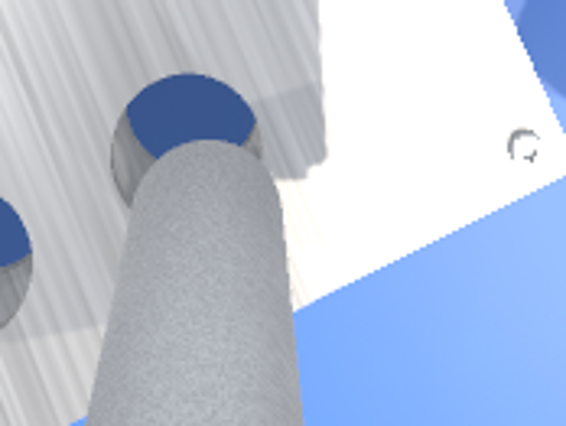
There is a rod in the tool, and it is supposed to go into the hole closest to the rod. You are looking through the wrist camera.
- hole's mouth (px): x=186, y=153
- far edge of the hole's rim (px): x=180, y=233
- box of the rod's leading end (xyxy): [130, 140, 282, 301]
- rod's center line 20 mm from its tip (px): x=200, y=334
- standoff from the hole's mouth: 5.4 mm
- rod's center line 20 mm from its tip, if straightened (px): x=200, y=334
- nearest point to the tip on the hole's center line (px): x=184, y=174
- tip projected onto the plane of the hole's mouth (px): x=208, y=196
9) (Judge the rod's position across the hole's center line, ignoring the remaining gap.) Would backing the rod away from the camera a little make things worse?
Yes
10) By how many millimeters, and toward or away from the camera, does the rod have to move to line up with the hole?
5.3 mm toward the camera.
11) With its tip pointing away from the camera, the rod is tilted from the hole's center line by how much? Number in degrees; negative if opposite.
0
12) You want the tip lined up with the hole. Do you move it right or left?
left
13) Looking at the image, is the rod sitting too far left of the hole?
No
